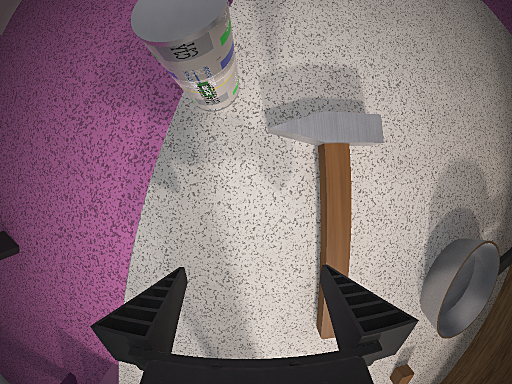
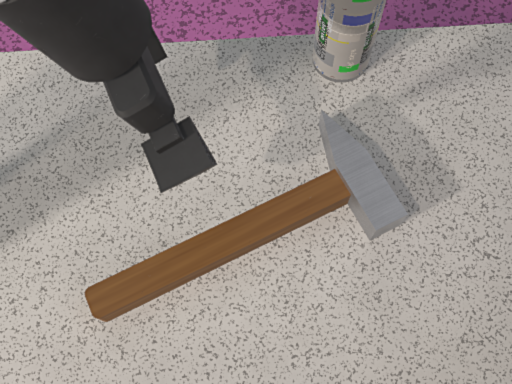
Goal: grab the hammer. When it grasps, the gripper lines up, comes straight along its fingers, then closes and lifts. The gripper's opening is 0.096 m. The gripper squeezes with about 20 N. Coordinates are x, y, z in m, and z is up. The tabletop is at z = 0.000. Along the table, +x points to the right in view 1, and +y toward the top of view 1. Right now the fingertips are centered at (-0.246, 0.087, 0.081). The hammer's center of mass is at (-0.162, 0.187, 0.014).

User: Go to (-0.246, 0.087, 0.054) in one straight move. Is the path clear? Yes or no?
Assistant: Yes
